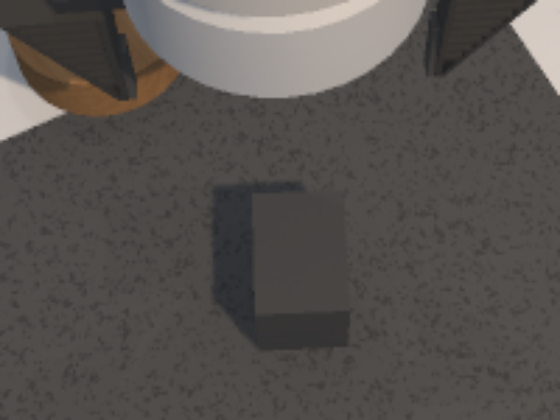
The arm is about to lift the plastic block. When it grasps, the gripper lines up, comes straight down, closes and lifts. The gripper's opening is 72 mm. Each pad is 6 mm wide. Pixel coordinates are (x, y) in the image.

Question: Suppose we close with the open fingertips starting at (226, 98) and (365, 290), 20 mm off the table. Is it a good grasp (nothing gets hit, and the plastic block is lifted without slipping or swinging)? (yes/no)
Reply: no
